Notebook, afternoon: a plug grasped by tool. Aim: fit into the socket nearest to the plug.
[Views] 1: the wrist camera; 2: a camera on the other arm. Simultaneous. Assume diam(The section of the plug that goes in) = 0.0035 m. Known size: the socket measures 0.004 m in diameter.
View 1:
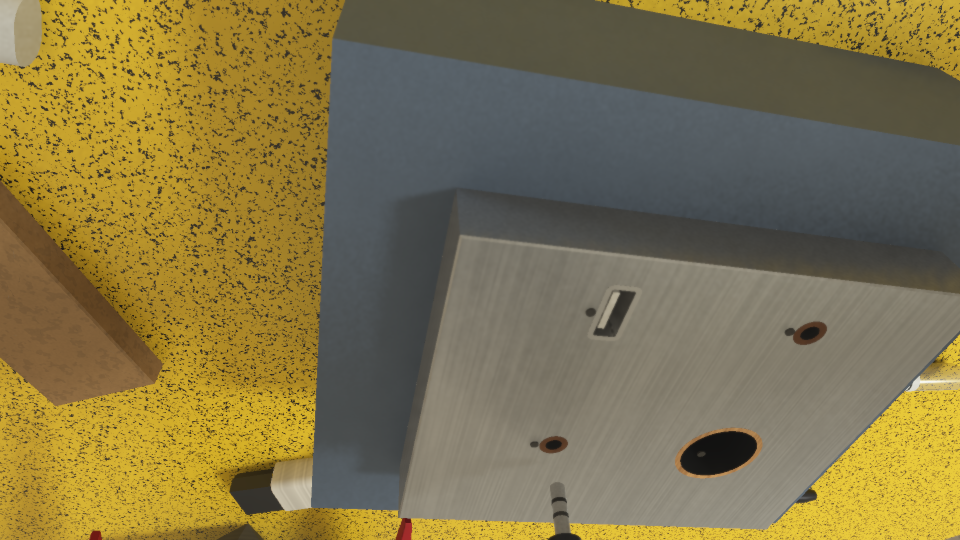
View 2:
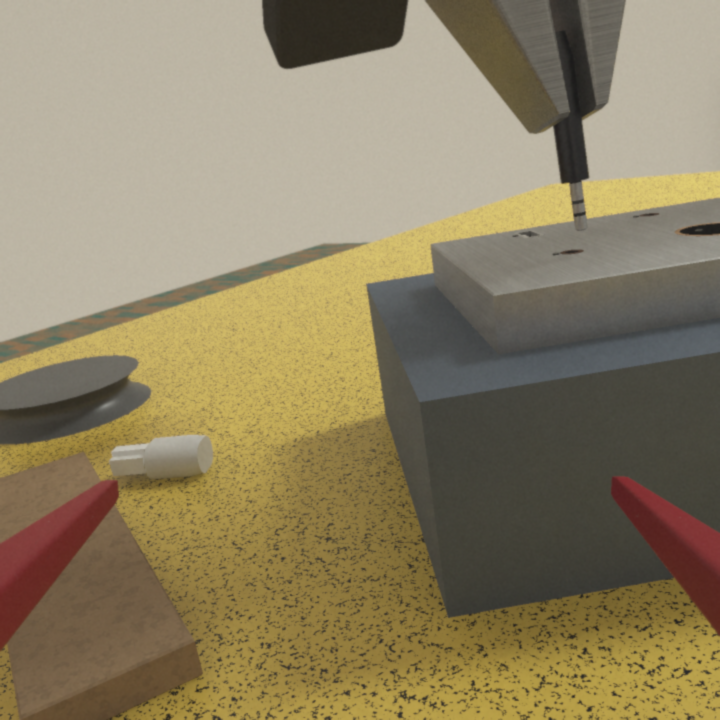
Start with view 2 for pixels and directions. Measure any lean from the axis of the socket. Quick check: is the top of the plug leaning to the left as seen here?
Yes.
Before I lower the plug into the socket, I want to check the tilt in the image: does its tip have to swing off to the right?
No
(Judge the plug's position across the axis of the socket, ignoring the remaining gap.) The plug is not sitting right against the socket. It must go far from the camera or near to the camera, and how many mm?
Far from the camera, by 5.0 mm.
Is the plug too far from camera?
No
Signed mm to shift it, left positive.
3.1 mm
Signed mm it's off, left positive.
-3.1 mm
